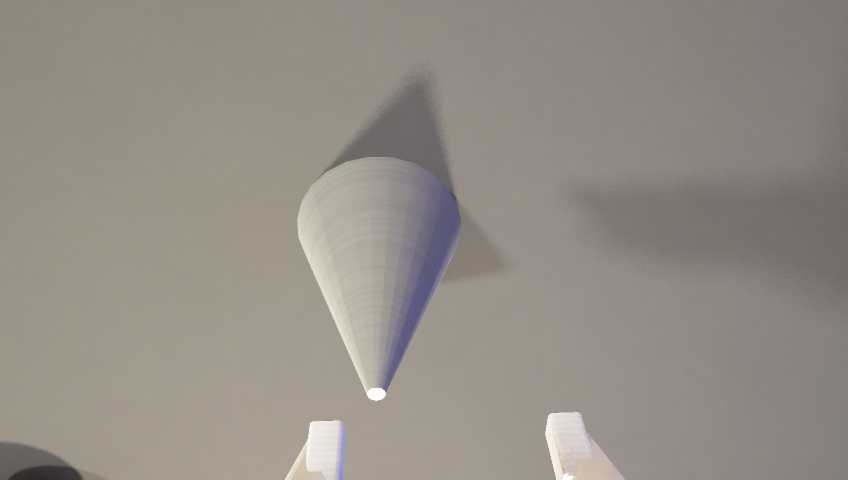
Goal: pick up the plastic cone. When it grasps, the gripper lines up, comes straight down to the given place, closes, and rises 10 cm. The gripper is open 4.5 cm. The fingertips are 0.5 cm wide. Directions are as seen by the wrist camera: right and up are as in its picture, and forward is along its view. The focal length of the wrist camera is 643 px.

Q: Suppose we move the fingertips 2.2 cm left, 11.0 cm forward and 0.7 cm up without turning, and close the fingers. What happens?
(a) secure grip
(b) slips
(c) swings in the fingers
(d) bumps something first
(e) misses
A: a
